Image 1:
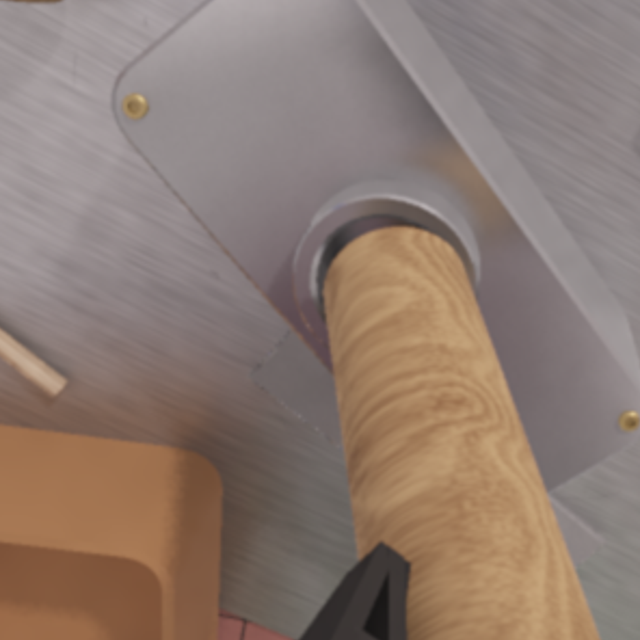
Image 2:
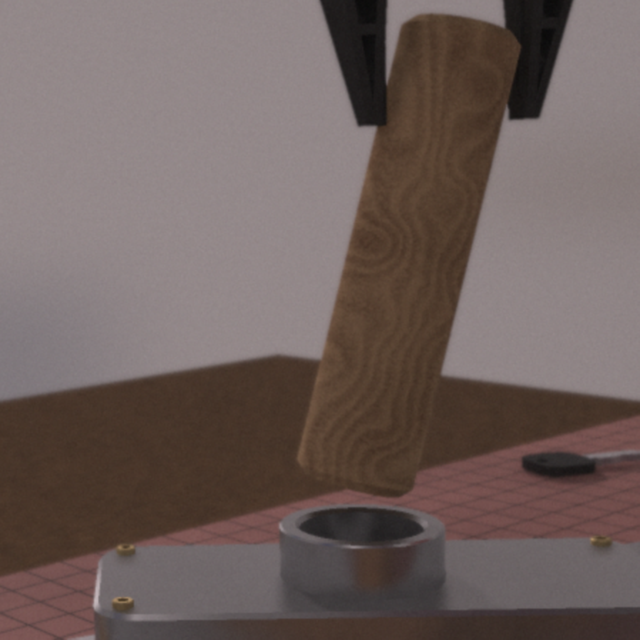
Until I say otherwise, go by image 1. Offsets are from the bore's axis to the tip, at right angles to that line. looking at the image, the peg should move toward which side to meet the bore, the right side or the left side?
the left side
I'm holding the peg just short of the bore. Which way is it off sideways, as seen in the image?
Right.
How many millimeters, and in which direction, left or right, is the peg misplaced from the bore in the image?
1.3 mm, right
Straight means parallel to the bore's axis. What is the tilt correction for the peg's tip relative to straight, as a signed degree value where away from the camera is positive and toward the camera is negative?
+6°
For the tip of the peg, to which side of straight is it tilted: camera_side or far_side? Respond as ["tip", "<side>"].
["tip", "camera_side"]
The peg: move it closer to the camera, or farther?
Farther
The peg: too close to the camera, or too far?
Too close
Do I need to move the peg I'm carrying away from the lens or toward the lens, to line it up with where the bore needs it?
I need to move it away from the lens.
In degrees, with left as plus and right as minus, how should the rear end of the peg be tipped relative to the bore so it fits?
+15°
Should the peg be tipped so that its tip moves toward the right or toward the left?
Its tip should move toward the right.
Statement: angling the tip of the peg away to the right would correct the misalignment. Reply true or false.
true
